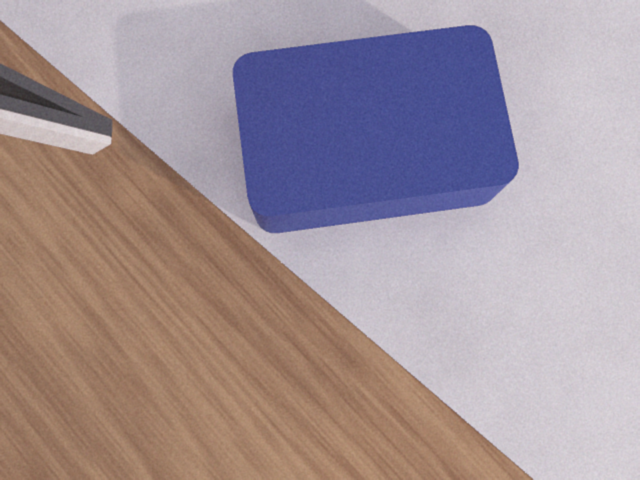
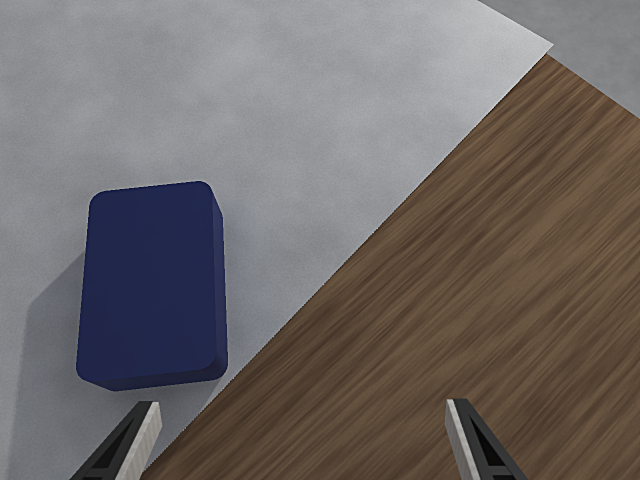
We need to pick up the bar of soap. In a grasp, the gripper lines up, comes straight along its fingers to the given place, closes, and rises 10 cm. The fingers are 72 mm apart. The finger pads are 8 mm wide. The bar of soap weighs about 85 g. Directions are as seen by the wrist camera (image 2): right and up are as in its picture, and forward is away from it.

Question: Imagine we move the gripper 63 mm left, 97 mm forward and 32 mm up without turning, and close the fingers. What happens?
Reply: It's held firmly, and lifts cleanly.

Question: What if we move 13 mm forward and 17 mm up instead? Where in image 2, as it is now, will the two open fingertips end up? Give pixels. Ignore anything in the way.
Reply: (174, 338) and (434, 336)

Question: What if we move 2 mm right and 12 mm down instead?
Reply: (170, 459) and (454, 457)

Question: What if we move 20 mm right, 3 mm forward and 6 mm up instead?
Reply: (242, 386) and (521, 384)

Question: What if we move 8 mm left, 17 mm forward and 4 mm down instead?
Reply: (151, 408) and (403, 406)

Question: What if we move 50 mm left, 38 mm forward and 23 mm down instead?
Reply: (41, 445) and (261, 444)

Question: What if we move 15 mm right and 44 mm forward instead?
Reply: (243, 370) and (457, 368)
